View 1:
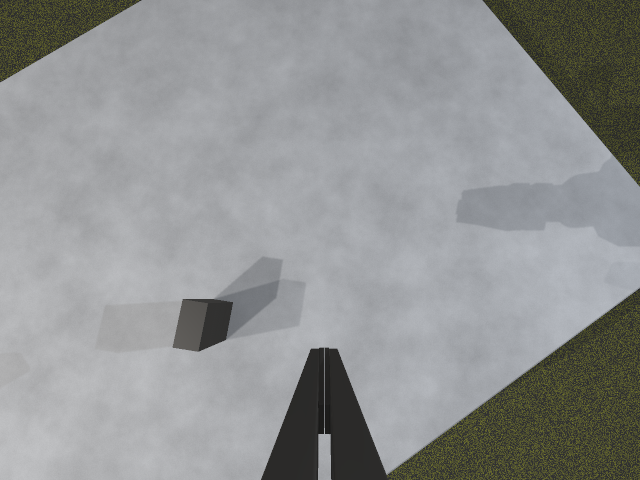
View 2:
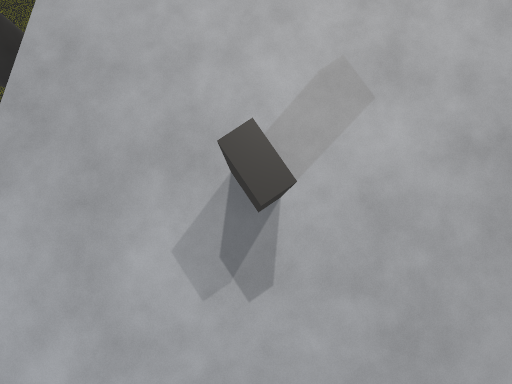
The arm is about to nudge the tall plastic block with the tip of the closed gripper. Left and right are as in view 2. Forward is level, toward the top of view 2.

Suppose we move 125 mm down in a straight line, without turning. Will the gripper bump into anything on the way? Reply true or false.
false
